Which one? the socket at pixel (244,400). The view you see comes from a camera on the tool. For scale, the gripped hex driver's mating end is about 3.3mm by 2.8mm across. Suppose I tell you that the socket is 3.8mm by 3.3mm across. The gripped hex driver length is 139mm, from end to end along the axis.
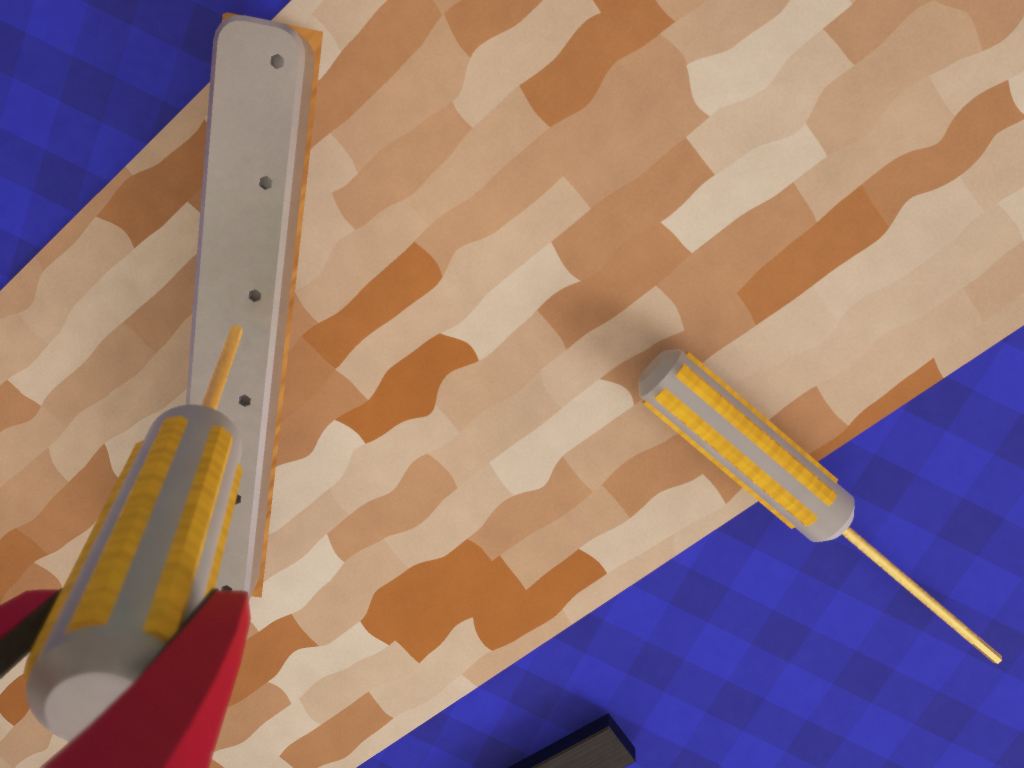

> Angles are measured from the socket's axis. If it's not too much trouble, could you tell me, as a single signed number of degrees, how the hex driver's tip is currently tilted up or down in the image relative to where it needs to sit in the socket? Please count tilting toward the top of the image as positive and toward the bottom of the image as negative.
+7°

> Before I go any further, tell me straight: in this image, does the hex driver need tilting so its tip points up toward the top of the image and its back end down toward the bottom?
No

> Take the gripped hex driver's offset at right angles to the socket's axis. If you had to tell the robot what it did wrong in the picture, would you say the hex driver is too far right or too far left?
I'd say it's too far right.

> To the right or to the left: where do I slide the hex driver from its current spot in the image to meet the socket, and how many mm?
To the left, 3.3 mm

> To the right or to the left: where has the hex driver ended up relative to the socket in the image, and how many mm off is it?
To the right, 3.3 mm

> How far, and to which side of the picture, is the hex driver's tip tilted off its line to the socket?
6° to the left

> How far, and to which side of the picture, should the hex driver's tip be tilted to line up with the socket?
6° to the right

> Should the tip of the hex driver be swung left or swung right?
It should be swung right.

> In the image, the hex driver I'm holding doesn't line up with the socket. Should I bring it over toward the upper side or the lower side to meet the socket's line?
lower

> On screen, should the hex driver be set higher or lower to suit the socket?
lower

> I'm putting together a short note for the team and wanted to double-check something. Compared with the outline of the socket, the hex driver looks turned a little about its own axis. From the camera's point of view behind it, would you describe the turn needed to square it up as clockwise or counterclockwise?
Clockwise

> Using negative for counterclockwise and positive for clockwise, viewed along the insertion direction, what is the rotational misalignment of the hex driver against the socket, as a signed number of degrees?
-12°

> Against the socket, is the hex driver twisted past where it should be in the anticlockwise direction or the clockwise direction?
anticlockwise
